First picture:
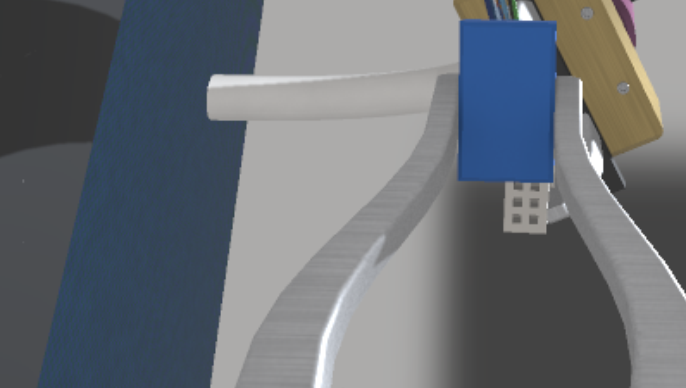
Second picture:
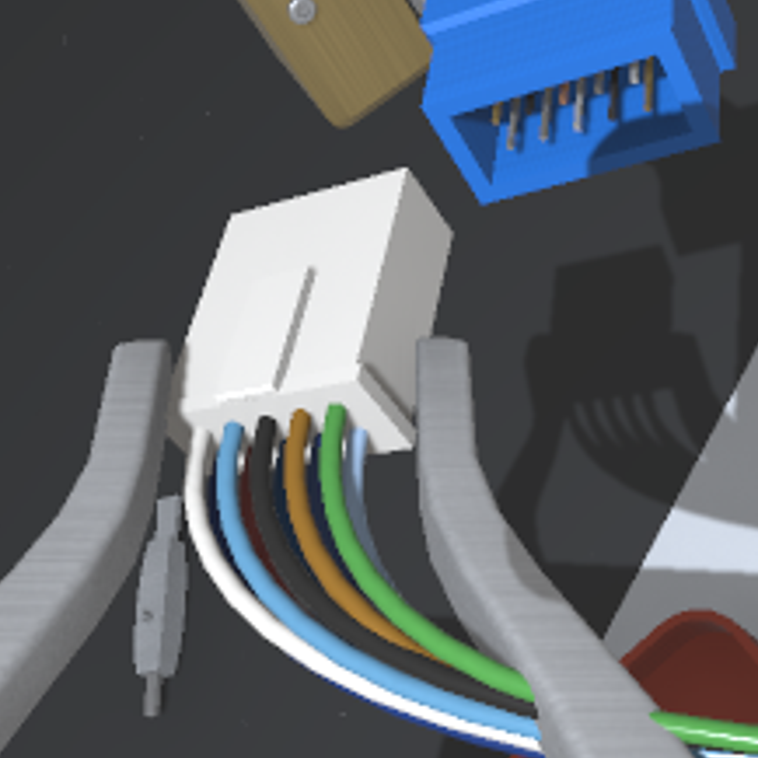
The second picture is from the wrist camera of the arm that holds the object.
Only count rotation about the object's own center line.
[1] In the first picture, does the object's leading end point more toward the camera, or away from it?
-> toward

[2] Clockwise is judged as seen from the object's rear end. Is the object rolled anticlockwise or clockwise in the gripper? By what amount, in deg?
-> anticlockwise, 29 deg

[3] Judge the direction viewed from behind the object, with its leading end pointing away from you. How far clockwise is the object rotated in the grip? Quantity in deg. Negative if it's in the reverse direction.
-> -29

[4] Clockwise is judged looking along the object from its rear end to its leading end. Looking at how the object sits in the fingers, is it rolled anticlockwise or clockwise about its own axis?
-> anticlockwise

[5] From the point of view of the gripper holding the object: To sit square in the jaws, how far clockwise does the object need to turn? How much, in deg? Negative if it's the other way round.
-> 29
